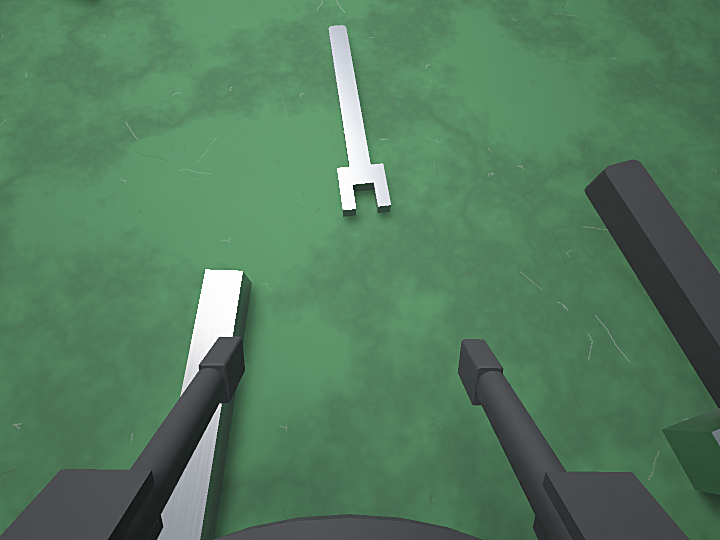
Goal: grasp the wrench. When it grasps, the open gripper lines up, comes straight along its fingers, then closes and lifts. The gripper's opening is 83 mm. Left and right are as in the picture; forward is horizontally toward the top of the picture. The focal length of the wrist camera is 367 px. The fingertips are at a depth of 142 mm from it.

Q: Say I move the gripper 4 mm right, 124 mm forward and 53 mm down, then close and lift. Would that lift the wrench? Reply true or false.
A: true

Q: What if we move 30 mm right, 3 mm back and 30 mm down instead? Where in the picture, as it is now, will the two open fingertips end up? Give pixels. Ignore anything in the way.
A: (326, 372) and (505, 373)

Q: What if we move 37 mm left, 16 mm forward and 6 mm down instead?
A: (161, 316) and (362, 318)

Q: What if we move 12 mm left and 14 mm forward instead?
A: (217, 319) and (426, 321)

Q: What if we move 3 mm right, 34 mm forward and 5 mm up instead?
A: (258, 266) and (462, 269)
